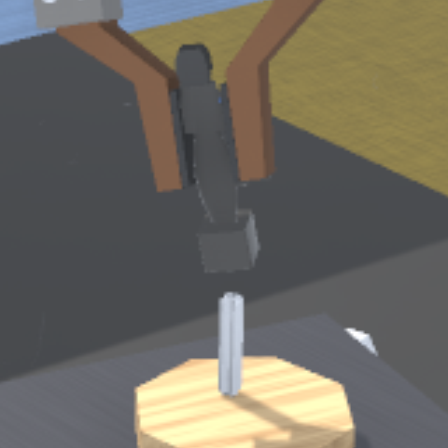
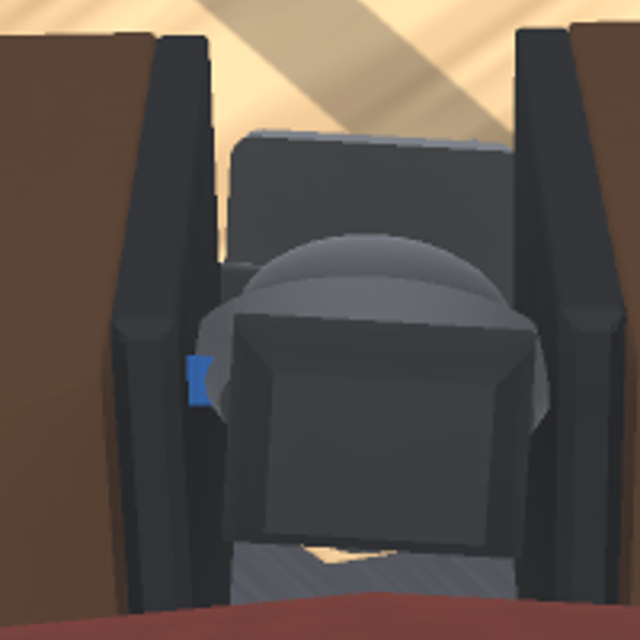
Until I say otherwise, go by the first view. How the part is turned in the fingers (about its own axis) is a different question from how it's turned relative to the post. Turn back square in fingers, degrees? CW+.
-5°
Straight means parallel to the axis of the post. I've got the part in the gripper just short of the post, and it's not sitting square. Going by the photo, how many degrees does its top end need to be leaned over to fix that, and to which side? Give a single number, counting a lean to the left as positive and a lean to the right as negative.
-12°
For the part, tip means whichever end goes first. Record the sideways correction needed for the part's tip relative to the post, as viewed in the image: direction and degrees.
Left, 12°
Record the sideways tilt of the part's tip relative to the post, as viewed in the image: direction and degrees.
Right, 12°
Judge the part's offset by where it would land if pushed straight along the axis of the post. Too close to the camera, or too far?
Too far.
